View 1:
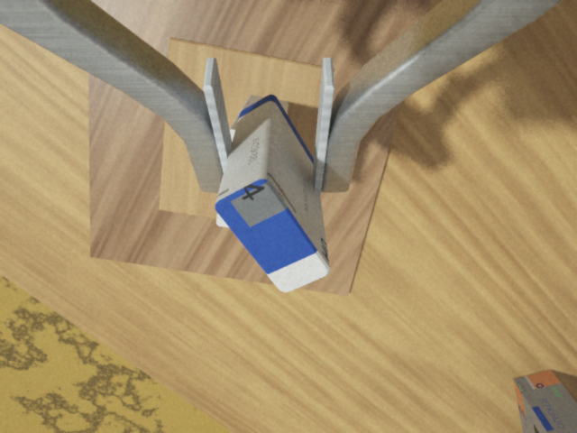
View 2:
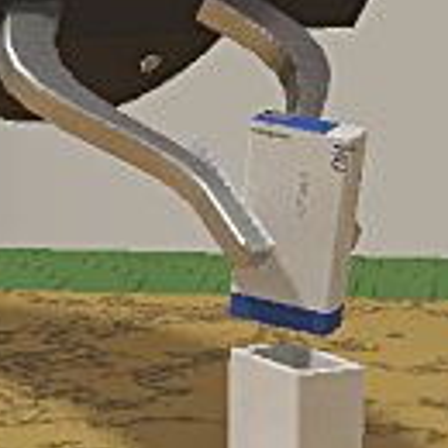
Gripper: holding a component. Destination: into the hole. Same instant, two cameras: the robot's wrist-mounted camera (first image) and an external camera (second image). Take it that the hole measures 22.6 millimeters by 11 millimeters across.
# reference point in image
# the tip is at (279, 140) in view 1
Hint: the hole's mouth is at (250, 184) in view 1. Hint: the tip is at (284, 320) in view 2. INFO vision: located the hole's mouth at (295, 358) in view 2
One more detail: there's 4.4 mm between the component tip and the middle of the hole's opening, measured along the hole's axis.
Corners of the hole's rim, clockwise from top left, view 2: (242, 350), (291, 345), (350, 366), (300, 371)
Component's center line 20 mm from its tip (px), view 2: (297, 225)

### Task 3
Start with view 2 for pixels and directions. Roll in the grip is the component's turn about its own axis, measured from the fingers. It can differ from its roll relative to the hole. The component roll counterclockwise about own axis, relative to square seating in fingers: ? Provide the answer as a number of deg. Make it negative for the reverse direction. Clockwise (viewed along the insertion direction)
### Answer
30
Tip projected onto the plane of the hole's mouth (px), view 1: (279, 135)

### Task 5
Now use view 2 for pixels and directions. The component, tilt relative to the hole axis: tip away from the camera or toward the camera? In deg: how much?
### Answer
Away, 7°
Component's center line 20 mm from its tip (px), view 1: (277, 179)
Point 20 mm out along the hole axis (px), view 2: (297, 256)
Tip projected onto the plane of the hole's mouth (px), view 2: (284, 342)
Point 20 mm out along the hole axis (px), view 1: (242, 214)
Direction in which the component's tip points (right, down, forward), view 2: [-0.13, 0.96, 0.24]

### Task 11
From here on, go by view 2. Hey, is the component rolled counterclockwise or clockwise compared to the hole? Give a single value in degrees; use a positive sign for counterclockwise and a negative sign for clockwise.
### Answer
40

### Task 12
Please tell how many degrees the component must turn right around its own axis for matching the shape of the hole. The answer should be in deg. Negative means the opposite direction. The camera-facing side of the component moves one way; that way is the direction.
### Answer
-40

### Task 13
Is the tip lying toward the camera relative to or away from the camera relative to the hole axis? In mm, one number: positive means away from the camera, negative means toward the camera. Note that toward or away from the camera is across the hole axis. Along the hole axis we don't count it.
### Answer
15

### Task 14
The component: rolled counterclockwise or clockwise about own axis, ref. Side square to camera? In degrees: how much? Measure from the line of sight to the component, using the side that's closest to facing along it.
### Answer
Clockwise, 18°

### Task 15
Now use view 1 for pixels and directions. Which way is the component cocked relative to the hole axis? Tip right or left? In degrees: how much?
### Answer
Left, 2°

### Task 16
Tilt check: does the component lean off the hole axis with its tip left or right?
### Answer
Left

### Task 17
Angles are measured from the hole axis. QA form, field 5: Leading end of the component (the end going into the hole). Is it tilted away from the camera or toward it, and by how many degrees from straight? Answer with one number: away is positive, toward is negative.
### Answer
-10°

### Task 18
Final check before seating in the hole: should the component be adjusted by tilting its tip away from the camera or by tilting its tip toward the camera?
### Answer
It should be adjusted by tilting its tip 10° away from the camera.
